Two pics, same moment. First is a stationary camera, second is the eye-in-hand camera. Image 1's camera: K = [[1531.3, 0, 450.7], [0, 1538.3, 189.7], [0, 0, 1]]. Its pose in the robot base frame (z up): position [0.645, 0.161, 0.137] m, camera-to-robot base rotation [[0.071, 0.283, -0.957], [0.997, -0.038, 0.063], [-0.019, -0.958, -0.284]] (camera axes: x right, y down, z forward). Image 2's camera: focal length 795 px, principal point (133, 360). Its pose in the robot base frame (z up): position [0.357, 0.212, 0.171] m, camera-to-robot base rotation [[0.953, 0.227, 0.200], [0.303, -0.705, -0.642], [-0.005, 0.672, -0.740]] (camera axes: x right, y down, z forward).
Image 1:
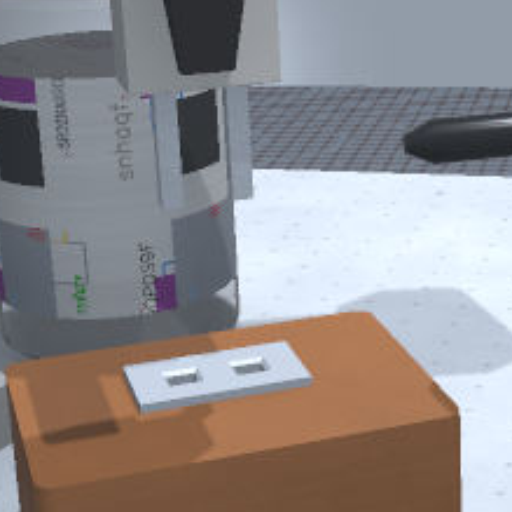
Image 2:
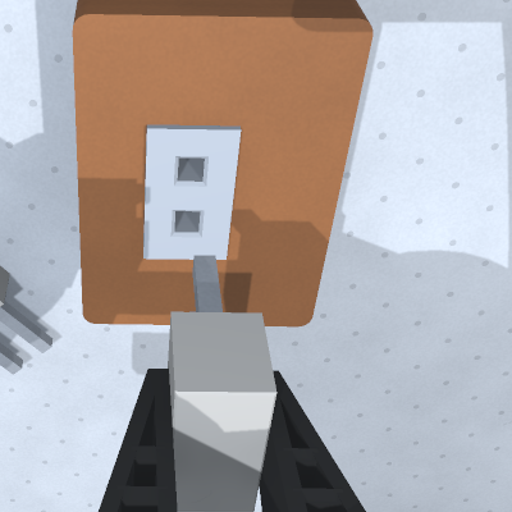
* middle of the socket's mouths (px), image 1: (216, 371)
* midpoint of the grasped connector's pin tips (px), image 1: (206, 201)
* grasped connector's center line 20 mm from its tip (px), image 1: (198, 85)
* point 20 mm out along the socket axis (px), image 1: (209, 263)
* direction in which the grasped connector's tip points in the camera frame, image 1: [0.02, 0.96, 0.29]
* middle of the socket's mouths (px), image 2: (189, 198)
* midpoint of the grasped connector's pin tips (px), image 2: (201, 292)
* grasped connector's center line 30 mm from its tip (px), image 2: (213, 419)
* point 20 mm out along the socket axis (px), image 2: (194, 255)
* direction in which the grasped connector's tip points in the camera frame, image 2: [0.00, -0.67, 0.74]
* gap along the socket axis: 31.4 mm
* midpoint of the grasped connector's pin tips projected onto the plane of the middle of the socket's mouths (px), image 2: (192, 197)
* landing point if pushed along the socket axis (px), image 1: (217, 372)

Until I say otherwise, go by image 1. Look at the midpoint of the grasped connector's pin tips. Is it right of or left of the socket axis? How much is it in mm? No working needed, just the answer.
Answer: right, 0.3 mm
